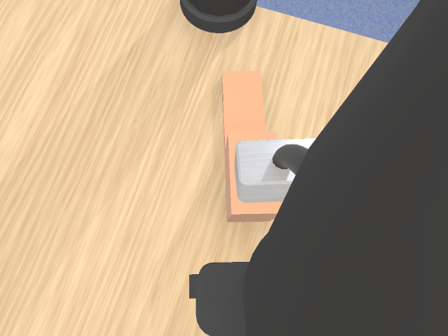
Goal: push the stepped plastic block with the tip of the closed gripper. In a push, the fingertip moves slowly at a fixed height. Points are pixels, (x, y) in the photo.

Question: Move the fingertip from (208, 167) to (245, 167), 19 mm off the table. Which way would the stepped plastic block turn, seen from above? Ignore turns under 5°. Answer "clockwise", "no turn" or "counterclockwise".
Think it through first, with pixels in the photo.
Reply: In the photo, it goes mostly right.
The center of mass is at (248, 165).
The push's line passes through the center of mass.
Pushing right, through the center of mass, slides it with almost no turn.
Answer: no turn
